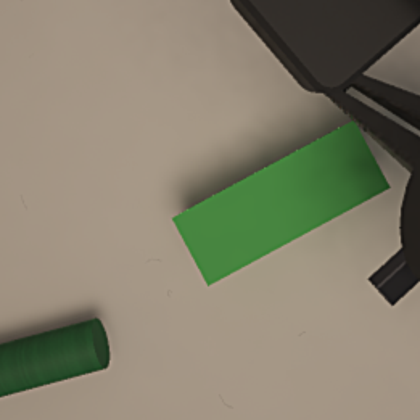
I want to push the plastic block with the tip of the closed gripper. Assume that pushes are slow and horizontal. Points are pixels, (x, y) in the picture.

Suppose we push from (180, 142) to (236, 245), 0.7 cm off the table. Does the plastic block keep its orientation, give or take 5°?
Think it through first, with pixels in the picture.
In the picture, it goes mostly down.
The center of mass is at (279, 200).
The push's line passes left of the center of mass.
Pushing down, left of the center of mass, turns it counterclockwise.
Answer: No
